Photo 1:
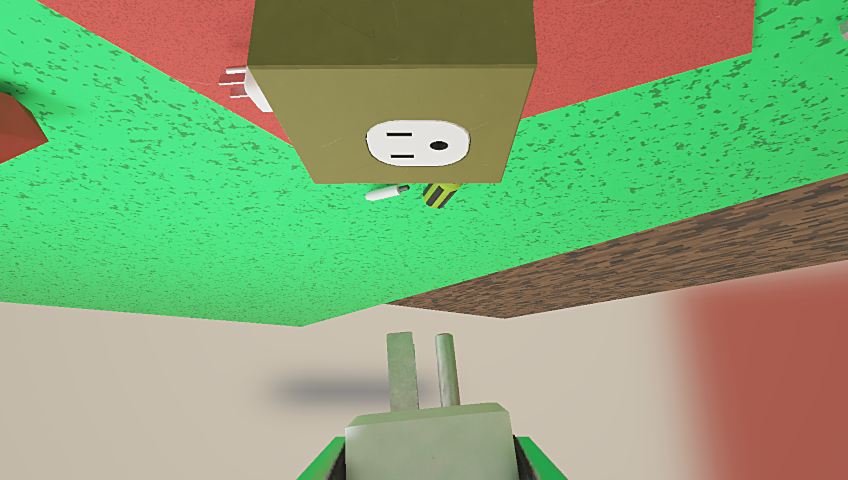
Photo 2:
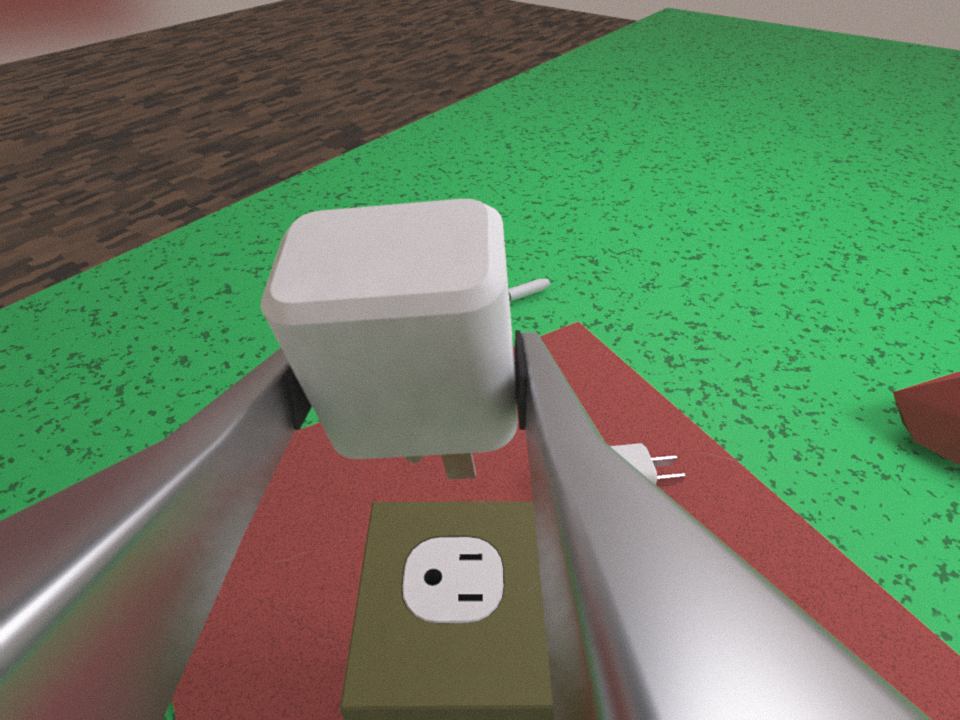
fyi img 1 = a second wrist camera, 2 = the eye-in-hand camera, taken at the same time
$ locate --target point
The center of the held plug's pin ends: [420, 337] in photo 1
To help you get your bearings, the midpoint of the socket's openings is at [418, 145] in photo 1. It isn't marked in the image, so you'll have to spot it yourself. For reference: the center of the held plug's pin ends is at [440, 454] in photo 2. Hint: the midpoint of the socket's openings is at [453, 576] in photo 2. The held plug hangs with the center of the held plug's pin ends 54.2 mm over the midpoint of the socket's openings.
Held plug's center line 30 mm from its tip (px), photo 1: [431, 464]
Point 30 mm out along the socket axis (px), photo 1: [417, 245]
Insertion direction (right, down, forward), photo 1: [0.00, -0.95, 0.30]
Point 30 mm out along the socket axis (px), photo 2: [449, 518]
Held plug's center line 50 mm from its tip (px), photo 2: [396, 295]
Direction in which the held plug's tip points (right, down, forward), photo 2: [0.09, 0.64, 0.76]
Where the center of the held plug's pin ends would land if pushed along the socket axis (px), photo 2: [449, 572]
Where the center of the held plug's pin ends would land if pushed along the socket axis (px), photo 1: [422, 148]
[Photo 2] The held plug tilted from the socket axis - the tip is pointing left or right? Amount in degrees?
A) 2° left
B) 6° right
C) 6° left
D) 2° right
B
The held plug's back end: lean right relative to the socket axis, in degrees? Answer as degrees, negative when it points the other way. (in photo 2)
-6
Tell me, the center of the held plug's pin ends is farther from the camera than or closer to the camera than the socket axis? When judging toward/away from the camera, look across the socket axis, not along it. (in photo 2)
Farther
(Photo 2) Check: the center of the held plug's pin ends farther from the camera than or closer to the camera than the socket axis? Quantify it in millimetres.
Farther, 1.6 mm
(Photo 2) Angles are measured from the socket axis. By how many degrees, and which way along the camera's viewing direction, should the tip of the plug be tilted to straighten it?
7° toward the camera
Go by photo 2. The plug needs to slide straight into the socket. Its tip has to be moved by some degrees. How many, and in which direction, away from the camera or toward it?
7 degrees, toward the camera.
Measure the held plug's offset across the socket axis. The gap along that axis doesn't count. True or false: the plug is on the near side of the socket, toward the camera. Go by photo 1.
False
